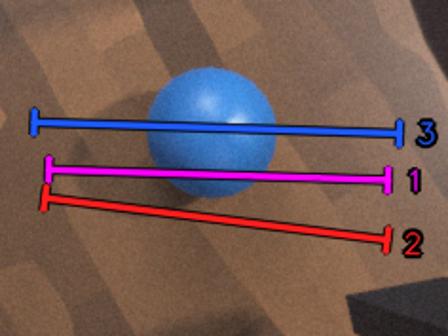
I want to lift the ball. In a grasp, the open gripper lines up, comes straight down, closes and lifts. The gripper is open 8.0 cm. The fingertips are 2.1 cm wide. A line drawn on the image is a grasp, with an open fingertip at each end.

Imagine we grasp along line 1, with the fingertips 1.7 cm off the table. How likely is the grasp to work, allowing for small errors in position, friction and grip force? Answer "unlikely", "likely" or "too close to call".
likely
